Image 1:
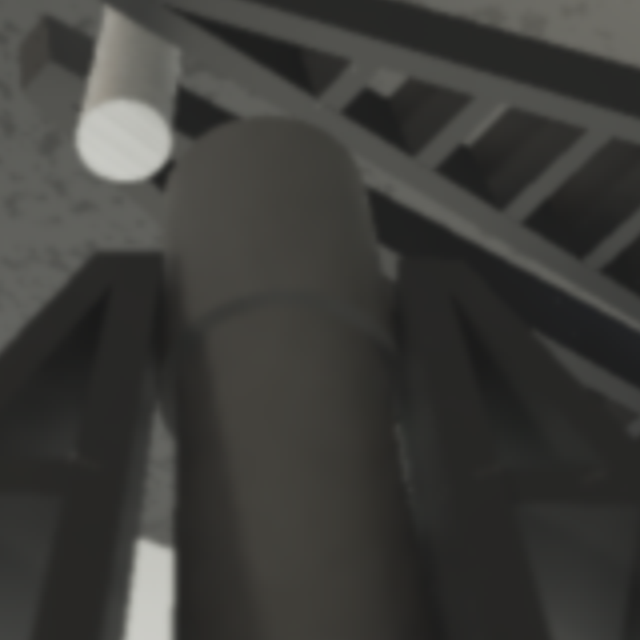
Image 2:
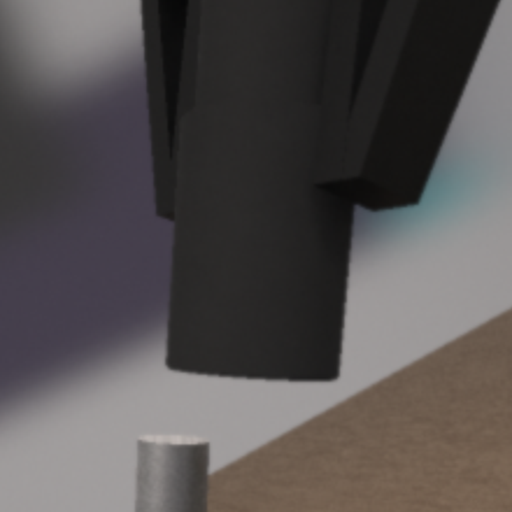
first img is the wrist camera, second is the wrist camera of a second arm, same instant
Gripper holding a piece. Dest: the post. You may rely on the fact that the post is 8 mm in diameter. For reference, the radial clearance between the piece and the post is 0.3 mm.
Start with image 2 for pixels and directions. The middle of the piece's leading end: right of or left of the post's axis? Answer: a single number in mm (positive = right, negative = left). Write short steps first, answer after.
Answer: Leading end at (251, 373), post at (173, 439)
Gap along the axis ≈ 8.0 mm
Pushed straight on, it lands at (247, 455)
Its miss has a component of 73.5 px right
Scale that way ≈ 9.6 px/mm
Offset = 73.5 / 9.6 = 7.7 mm
So: 7.7

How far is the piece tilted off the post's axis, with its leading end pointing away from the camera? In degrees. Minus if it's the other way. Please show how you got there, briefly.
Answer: Leading end at (251, 373)
30 mm back along its center line: (275, 48)
If it were straight, that would be at (266, 51)
The difference has a component of 3.1 px towards the camera
At about 4.18 px/mm, that's 3.1 / 4.18 = 0.7 mm
Its tail end leans asin(0.7 / 30) = 1° that way, so its leading end points away from the camera
So: 1

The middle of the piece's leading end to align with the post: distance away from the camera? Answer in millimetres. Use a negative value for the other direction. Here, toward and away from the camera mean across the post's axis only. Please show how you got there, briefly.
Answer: Image 2: leading end at (251, 373), post at (173, 439)
Image 1: leading end at (265, 202), post at (123, 141)
Let g be the gap along the axis, d the offset away from image 2's camera, and s the offset to the right in image 2
s ≈ 7.7 mm
In image 2 it looks 6.7 mm out along the axis: 0.99 g + 0.12 d - 0.01 s = 6.7
In image 1 it looks 12.3 mm across the axis (right is positive): -0.83 d + 0.55 s = 12.3
Solving: g = 8.0 mm, d = -9.7 mm
So: 9.7
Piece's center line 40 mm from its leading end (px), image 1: (299, 597)
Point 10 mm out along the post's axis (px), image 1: (113, 204)
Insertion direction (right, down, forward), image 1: [-0.04, -0.44, 0.90]
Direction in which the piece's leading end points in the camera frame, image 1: [-0.08, -0.43, 0.90]
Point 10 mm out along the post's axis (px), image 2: (177, 348)
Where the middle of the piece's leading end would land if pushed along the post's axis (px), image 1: (264, 152)
